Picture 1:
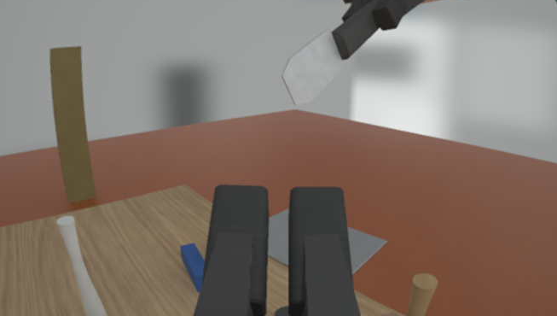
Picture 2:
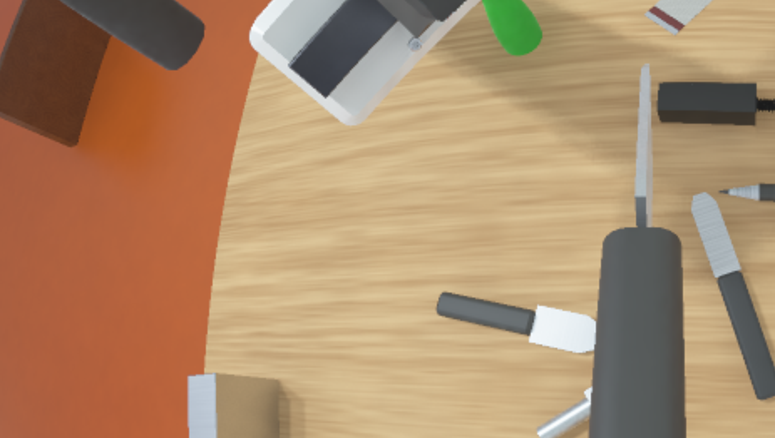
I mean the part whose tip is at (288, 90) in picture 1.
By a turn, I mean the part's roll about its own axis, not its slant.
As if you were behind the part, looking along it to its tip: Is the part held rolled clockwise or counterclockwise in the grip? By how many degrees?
Counterclockwise, 3°
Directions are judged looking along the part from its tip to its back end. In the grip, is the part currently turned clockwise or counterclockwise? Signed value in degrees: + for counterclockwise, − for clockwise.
-3
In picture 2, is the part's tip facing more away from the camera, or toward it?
Away
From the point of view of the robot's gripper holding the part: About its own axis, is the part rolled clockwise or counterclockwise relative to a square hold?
Counterclockwise
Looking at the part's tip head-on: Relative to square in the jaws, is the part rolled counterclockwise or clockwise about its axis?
Clockwise
